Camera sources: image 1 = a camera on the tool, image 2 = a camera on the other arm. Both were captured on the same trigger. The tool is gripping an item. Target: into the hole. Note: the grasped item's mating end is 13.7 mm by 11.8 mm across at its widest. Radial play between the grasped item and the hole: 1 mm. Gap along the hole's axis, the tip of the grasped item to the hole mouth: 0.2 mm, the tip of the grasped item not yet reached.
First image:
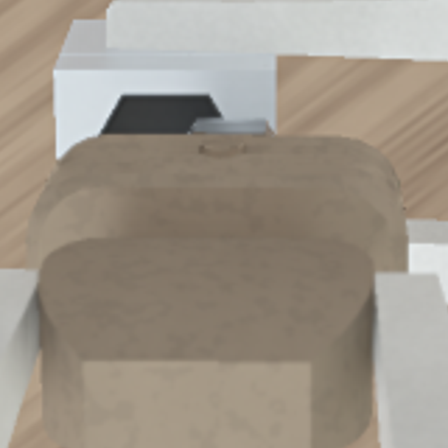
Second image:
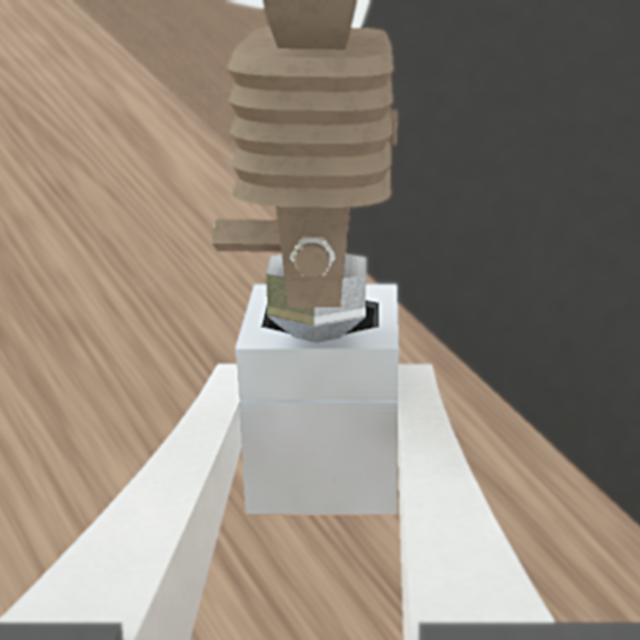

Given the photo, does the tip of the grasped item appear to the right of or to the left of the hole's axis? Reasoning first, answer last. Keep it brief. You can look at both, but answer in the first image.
Tip at (233, 167), hole at (166, 165)
Gap along the axis ≈ 0.2 mm
Pushed straight in, it lands at (233, 167)
Its miss has a component of 66.5 px to the right
Scale that way ≈ 9.89 px/mm
Offset = 66.5 / 9.89 = 6.7 mm
Answer: Right
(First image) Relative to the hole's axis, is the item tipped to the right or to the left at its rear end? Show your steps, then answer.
Tip at (233, 167)
50 mm back along its center line: (207, 339)
If it were straight, that would be at (229, 349)
The difference has a component of 22.0 px to the left
At about 12.98 px/mm, that's 22.0 / 12.98 = 1.7 mm
Its rear end leans asin(1.7 / 50) = 2° that way, so its tip points to the right
Answer: Left
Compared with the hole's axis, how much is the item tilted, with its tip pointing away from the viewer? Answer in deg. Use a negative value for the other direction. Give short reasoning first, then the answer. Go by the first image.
Tip at (233, 167)
50 mm back along its center line: (207, 339)
If it were straight, that would be at (229, 349)
The difference has a component of 8.2 px toward the viewer
At about 12.07 px/mm, that's 8.2 / 12.07 = 0.7 mm
Its rear end leans asin(0.7 / 50) = 1° that way, so its tip points away from the viewer
Answer: 1
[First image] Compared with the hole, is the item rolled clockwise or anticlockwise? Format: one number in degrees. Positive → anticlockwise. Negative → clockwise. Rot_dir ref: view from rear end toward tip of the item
0
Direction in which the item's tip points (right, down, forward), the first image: [0.00, -0.32, 0.95]
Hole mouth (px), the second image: (321, 314)
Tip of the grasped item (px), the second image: (317, 333)
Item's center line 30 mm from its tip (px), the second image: (316, 87)
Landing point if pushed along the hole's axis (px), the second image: (317, 334)
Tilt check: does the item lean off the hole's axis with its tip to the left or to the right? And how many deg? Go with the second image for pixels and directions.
Left, 1°
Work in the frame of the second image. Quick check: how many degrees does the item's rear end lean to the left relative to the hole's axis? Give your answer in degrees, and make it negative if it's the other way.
-1
